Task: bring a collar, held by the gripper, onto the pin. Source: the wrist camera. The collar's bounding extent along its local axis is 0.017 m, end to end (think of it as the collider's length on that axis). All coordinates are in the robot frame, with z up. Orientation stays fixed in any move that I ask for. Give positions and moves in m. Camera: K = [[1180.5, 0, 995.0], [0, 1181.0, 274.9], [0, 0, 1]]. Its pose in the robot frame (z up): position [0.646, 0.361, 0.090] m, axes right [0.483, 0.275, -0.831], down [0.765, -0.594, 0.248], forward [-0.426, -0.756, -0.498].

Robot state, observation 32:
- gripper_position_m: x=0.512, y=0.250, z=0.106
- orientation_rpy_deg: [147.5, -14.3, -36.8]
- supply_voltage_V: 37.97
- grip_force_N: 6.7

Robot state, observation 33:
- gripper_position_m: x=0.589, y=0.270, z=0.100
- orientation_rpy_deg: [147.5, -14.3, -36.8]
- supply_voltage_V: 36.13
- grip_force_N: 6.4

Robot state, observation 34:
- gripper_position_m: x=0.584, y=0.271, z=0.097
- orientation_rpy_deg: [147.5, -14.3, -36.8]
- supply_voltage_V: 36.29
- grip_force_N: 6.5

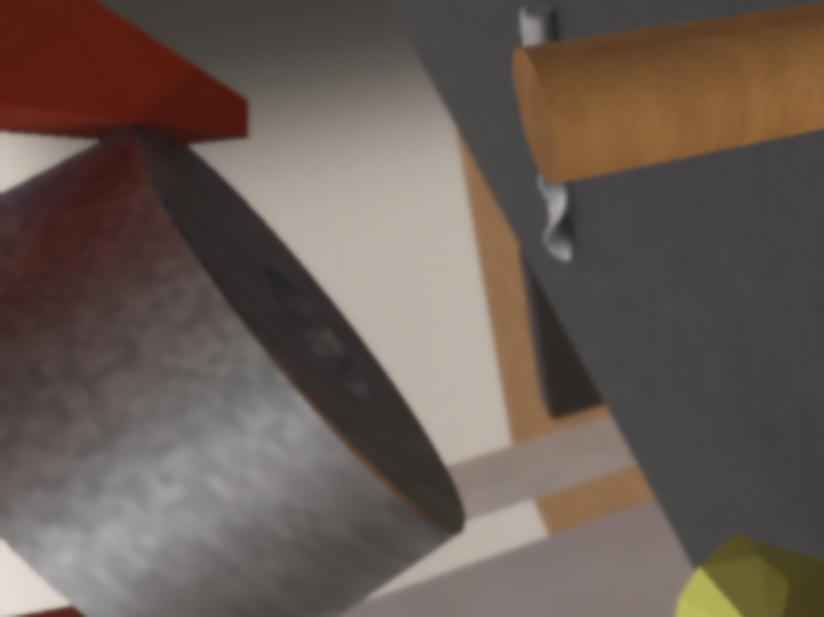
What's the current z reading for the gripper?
0.097

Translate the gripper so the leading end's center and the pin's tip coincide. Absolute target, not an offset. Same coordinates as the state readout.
x=0.574, y=0.279, z=0.077
